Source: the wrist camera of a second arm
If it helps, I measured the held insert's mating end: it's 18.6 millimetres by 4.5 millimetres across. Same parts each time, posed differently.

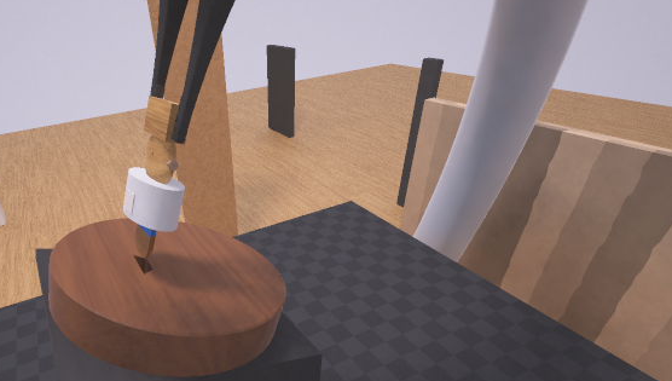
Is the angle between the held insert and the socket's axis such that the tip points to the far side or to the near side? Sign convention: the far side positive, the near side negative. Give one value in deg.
-4
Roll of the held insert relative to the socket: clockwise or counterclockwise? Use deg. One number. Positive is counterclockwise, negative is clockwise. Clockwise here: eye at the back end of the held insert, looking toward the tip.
+5
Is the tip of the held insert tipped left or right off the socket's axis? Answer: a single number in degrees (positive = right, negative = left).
-2
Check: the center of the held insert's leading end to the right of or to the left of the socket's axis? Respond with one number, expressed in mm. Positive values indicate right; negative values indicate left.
-1
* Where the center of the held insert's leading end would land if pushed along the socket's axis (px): (141, 265)

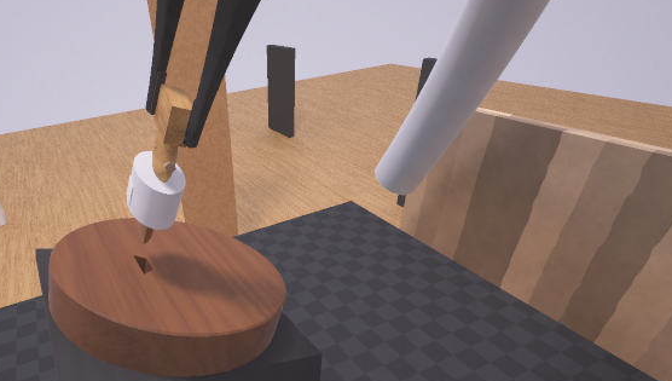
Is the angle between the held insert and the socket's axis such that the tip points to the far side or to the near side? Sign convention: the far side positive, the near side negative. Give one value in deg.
+12
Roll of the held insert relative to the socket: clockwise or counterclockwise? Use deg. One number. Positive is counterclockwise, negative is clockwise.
-6
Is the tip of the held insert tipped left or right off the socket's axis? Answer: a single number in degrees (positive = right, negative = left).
-5
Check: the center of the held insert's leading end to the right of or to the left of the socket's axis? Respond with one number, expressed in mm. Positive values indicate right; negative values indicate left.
-2
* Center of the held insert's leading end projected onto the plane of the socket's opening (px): (141, 257)

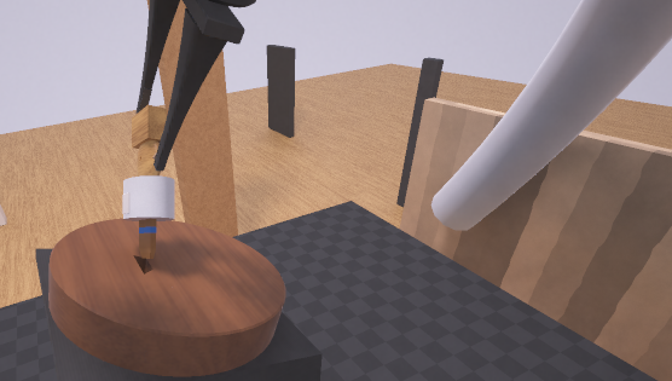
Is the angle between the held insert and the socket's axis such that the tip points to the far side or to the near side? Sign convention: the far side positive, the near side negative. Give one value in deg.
-25
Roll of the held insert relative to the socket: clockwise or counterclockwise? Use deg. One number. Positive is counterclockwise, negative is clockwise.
+2
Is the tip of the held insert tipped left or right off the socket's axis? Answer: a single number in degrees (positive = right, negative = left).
+8
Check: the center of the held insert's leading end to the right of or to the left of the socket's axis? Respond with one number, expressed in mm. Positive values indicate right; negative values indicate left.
+2
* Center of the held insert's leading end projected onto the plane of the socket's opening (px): (147, 263)

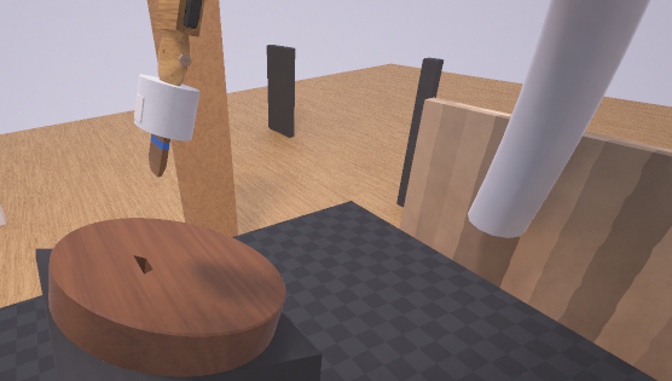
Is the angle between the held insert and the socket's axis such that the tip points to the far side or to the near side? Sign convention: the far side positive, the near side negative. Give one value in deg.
0
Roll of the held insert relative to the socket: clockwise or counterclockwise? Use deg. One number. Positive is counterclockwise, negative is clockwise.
0
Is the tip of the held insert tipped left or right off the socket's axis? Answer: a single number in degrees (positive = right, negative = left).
0
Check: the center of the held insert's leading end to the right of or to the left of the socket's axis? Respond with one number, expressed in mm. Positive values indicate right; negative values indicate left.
0
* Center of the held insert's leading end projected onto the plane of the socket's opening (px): (144, 264)

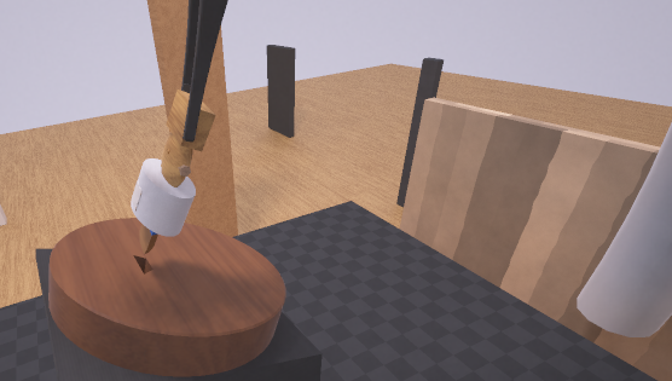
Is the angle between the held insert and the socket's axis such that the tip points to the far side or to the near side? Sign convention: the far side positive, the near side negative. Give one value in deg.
+6
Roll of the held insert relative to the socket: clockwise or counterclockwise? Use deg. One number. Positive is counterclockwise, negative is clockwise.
-3
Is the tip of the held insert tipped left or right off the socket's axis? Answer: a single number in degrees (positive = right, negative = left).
-10
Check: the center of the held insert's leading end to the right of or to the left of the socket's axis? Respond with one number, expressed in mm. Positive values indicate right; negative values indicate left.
-1
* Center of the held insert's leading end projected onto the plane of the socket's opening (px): (141, 267)

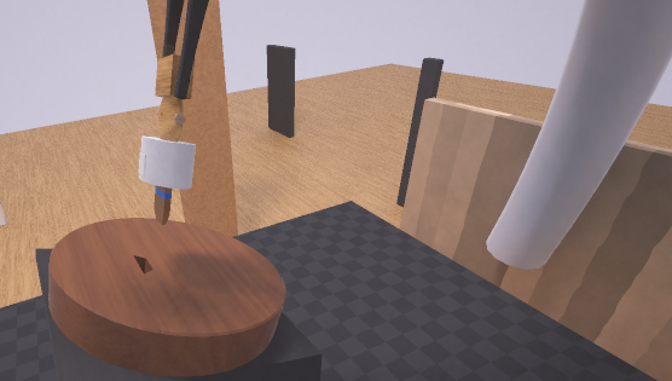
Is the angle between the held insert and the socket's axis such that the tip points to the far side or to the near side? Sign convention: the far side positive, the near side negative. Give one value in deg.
-9
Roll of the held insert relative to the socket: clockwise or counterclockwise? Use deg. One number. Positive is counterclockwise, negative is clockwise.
-4
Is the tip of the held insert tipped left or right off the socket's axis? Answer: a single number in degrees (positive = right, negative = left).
+4
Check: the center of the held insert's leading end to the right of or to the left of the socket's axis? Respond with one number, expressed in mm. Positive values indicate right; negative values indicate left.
+6
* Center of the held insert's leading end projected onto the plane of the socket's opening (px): (155, 263)

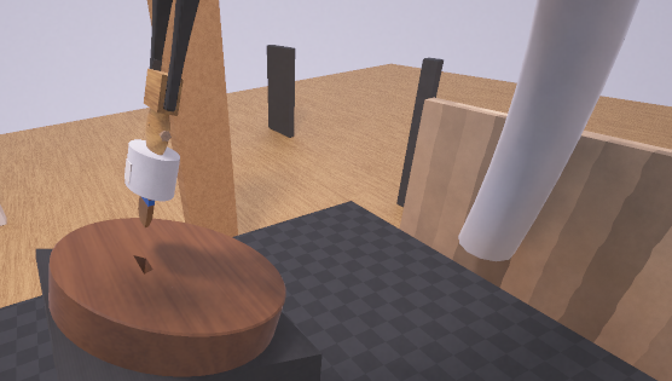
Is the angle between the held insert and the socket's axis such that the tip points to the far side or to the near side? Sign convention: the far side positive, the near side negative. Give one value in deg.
0
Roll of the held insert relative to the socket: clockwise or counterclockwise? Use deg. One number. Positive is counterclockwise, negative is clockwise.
-2
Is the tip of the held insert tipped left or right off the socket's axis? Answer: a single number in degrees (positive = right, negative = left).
0
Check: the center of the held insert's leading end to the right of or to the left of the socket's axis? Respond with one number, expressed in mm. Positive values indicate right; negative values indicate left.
-3
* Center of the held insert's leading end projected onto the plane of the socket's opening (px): (141, 250)

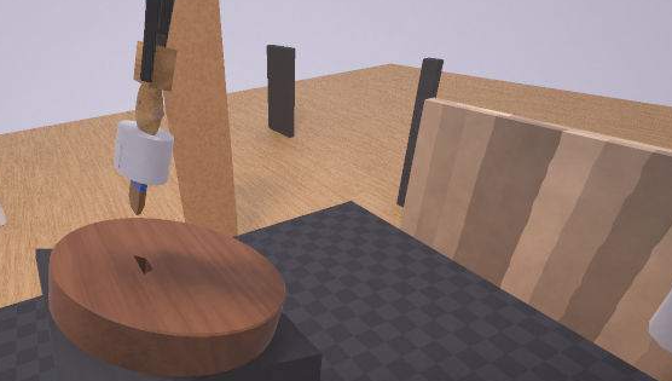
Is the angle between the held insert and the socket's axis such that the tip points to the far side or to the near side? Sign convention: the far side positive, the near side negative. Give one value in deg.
0
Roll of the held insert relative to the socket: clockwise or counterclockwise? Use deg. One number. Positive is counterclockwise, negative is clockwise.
0
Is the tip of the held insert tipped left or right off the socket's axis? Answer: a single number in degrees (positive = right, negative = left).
0
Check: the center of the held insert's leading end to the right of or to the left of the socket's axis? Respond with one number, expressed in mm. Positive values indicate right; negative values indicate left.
-8
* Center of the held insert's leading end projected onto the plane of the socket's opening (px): (130, 257)
